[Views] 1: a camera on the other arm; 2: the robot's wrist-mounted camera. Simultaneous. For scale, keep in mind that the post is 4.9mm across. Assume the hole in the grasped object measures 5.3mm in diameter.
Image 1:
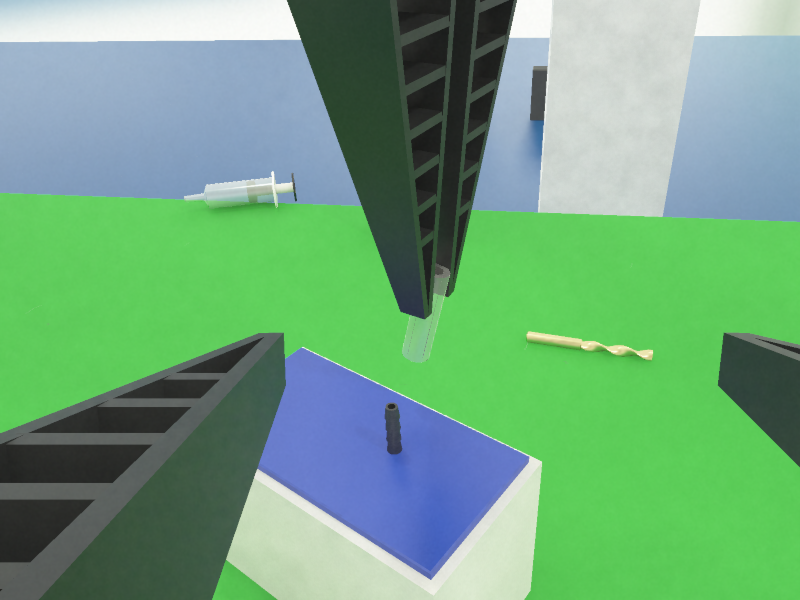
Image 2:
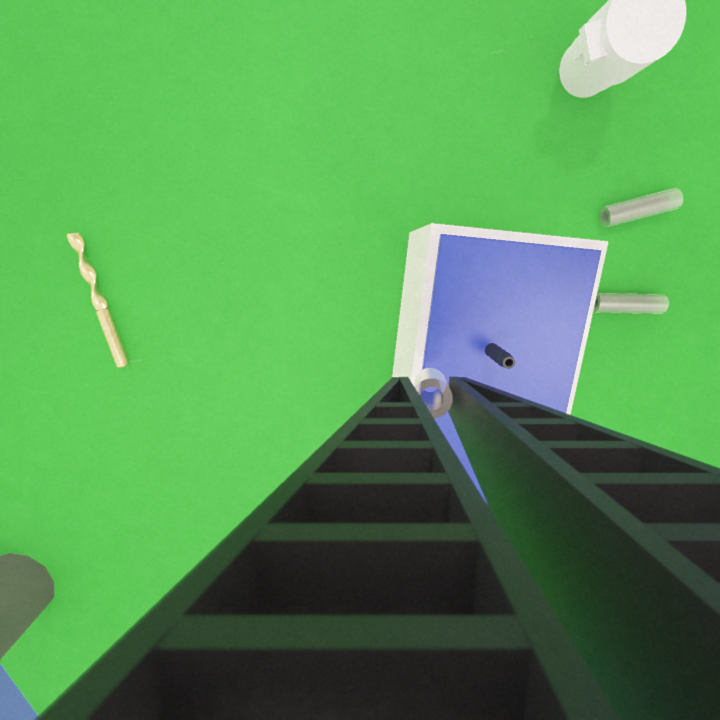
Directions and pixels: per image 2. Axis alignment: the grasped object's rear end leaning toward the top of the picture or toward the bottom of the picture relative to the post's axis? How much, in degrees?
Up, 10 degrees
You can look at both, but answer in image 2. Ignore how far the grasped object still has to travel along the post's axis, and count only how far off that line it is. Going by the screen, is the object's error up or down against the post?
The error is down on the screen.
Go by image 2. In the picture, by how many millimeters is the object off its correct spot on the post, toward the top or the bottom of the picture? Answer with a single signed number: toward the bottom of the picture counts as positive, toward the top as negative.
+6 mm
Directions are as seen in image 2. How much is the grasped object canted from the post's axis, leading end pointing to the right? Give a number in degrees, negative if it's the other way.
8
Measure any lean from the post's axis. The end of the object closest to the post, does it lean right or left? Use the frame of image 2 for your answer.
It leans right.
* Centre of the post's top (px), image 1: x=391, y=406
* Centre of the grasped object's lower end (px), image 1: x=415, y=354
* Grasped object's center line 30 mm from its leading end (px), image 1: x=434, y=276
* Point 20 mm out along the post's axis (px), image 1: x=387, y=353
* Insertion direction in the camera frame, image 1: [0.05, 0.83, 0.55]
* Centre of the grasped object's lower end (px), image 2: x=430, y=383
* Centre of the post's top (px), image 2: x=509, y=362
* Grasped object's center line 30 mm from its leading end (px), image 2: x=431, y=397
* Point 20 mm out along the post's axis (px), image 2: x=534, y=381
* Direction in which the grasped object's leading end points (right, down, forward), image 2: [0.14, -0.06, 0.99]
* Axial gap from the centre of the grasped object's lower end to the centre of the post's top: 2 mm
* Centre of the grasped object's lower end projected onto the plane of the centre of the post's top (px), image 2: x=429, y=381
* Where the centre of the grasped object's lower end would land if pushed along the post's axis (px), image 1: x=415, y=358
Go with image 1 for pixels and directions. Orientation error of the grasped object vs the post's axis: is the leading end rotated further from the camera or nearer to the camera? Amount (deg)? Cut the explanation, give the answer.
Nearer, 1 degree
